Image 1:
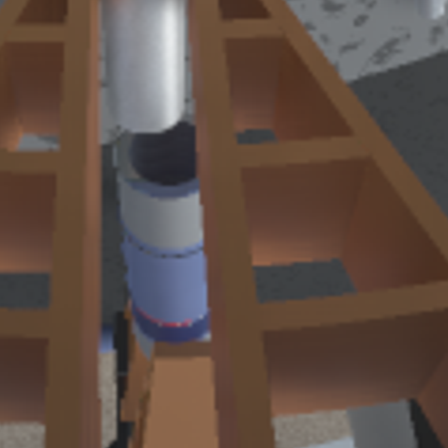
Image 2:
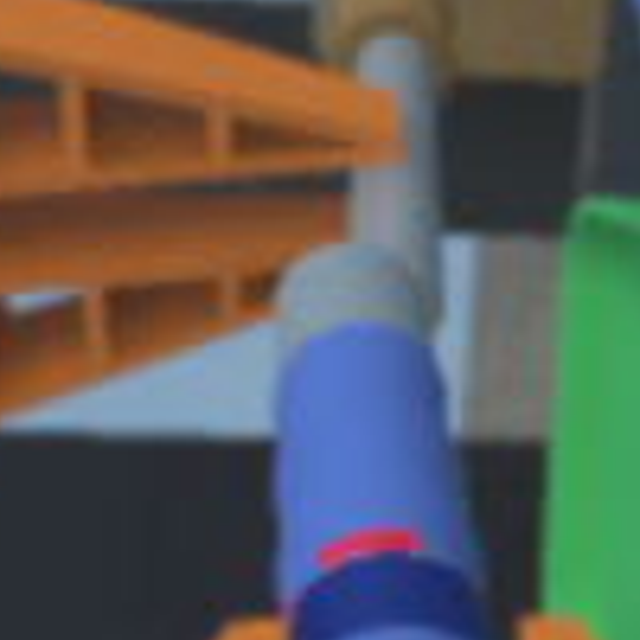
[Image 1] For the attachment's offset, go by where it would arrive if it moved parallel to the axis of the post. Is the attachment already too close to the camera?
Yes
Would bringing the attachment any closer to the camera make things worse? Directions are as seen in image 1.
Yes
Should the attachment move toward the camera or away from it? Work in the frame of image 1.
away
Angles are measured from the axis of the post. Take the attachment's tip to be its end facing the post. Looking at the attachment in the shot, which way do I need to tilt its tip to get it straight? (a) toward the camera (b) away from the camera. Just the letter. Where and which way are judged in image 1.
b
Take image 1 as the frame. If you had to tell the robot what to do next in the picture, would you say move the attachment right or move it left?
I'd say move it left.
